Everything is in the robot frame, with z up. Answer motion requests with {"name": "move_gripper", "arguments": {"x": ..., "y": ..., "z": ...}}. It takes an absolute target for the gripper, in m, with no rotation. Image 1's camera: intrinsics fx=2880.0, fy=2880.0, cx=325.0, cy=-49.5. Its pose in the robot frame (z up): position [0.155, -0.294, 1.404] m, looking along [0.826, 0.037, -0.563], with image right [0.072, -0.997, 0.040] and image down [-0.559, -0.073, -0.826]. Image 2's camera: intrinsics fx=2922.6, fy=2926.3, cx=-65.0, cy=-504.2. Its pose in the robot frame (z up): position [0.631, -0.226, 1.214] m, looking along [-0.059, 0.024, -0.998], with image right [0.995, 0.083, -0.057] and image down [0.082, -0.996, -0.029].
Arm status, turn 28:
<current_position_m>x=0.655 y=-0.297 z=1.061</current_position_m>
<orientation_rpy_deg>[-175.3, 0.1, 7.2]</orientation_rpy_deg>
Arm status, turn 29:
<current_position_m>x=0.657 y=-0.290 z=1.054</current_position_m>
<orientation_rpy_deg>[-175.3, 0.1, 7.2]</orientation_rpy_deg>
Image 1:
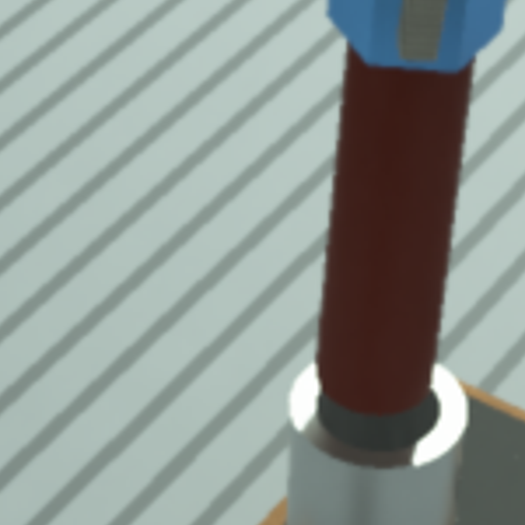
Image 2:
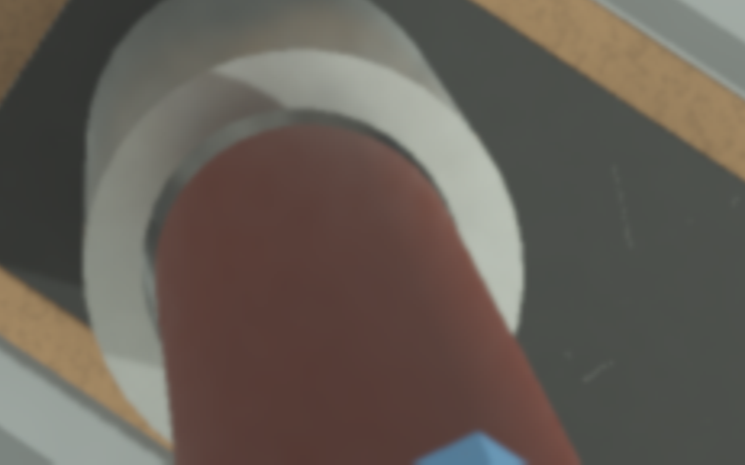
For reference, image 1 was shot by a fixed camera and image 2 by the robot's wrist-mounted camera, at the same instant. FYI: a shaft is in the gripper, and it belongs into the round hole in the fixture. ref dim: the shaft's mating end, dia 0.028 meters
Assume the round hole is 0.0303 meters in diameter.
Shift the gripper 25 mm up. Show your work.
Now at x=0.657 y=-0.290 z=1.054
Move by x=0.000 y=0.000 z=0.025
x: 0.657 + 0.000 = 0.657
y: -0.290 + 0.000 = -0.290
z: 1.054 + 0.025 = 1.079
Answer: {"name": "move_gripper", "arguments": {"x": 0.657, "y": -0.290, "z": 1.079}}

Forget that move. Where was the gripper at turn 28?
x=0.655 y=-0.297 z=1.061

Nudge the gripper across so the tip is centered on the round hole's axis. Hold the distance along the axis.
{"name": "move_gripper", "arguments": {"x": 0.657, "y": -0.292, "z": 1.054}}
